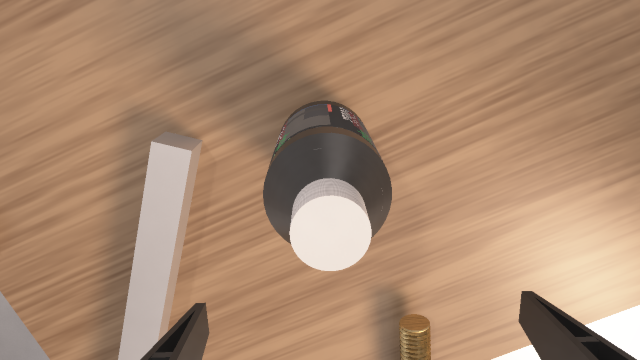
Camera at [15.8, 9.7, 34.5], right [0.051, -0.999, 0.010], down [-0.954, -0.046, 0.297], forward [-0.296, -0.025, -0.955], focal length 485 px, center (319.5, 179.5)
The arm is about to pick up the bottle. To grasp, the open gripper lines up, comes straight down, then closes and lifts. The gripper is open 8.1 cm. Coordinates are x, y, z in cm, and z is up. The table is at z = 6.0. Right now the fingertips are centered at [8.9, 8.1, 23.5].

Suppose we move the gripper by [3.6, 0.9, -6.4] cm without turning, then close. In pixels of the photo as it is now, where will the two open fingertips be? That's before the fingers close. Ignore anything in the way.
[216, 131] and [440, 122]

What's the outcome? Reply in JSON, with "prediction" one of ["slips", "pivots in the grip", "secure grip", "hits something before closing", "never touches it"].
{"prediction": "never touches it"}
